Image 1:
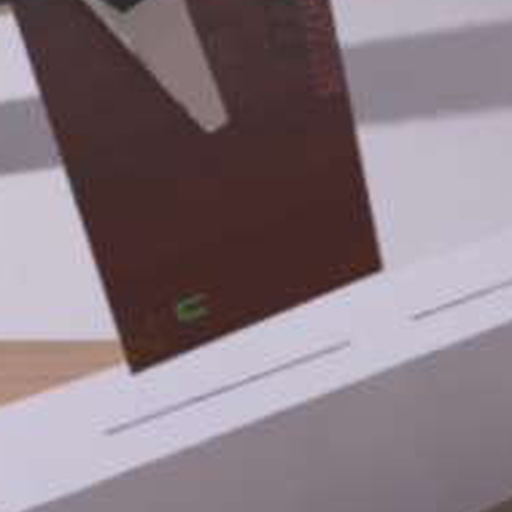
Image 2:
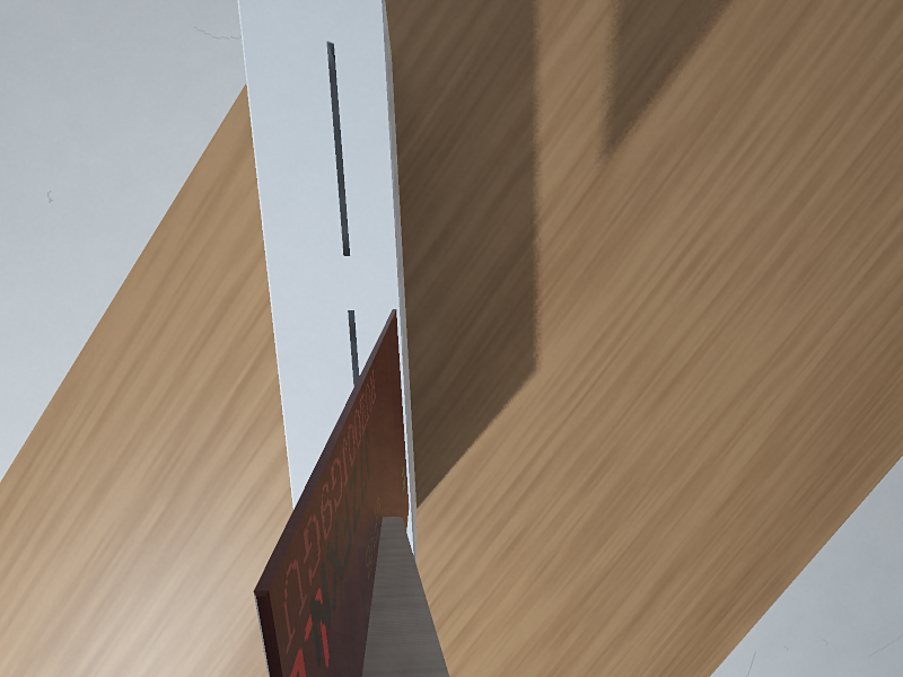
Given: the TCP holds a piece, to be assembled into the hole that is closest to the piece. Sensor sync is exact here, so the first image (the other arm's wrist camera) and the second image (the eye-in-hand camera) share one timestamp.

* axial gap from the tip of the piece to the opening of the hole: 22.1 mm
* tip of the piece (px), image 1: (264, 320)
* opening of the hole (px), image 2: (358, 401)
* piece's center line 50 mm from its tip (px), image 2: (375, 552)
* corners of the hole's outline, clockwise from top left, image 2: (347, 312), (354, 311), (367, 484), (361, 485)

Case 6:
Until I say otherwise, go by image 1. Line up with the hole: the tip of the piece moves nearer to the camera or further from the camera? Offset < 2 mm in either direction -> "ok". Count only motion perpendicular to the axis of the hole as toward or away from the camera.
further

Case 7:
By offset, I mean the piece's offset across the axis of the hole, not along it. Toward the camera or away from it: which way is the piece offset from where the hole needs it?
Toward
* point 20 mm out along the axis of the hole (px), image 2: (348, 426)

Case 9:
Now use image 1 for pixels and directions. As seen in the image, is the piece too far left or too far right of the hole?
Too far right

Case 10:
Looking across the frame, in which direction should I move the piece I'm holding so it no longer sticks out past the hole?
To the left.
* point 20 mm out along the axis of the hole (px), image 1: (221, 305)
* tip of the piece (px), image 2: (401, 413)
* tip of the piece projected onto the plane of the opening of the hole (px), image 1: (277, 410)
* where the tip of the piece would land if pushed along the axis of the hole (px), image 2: (403, 388)
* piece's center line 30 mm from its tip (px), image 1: (229, 186)

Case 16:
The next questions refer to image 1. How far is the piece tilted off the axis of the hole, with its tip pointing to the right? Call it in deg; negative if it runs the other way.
5
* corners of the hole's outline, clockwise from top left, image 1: (106, 430), (347, 340), (351, 344), (109, 435)
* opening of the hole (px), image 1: (234, 385)

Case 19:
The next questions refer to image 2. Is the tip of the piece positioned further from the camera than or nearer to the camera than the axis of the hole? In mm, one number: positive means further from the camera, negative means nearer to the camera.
-6.9

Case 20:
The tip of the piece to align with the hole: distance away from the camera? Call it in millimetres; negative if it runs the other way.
6.9
